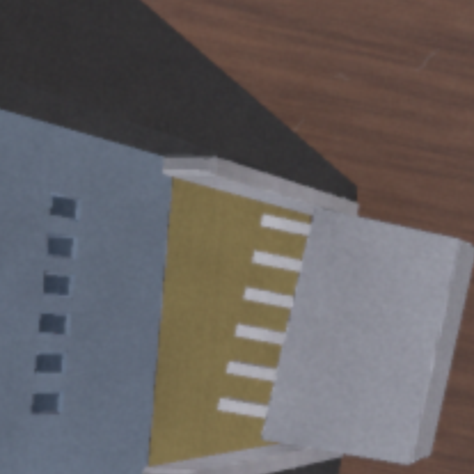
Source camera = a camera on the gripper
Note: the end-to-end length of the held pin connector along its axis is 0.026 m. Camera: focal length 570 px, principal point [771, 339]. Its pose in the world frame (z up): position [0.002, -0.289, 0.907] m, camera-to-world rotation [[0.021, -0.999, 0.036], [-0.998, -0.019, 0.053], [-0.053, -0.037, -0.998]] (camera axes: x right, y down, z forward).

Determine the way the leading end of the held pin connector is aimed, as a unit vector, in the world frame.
[0.18, 0.97, 0.19]
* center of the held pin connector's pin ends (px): [245, 311]
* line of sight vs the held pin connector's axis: 55°
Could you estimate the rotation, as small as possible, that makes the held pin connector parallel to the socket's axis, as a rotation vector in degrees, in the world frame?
[-11, 0, 9]
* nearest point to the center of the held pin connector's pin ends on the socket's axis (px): [208, 311]
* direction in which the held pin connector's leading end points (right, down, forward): [-0.97, -0.21, -0.13]
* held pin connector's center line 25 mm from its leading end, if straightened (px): [422, 320]
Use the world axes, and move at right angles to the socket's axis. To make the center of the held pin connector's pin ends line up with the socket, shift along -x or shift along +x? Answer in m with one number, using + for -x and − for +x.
+0.0004
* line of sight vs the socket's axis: 35°
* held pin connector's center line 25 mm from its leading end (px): [437, 349]
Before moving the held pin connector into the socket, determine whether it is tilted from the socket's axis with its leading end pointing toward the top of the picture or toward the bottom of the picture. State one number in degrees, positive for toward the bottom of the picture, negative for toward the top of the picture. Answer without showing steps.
-9
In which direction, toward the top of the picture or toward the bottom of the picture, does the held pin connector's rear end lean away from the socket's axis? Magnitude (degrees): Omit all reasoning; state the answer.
down, 9°
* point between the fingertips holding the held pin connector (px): [332, 328]
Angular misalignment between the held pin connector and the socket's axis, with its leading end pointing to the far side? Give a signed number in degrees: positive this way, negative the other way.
-11
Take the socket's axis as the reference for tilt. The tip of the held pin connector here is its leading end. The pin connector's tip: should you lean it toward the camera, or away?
away
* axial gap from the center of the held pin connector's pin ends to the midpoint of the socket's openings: 0.0208 m
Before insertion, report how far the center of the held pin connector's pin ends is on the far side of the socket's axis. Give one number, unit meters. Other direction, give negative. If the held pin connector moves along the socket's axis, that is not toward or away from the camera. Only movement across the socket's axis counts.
+0.0047
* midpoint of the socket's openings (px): [57, 304]
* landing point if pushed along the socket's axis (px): [102, 305]
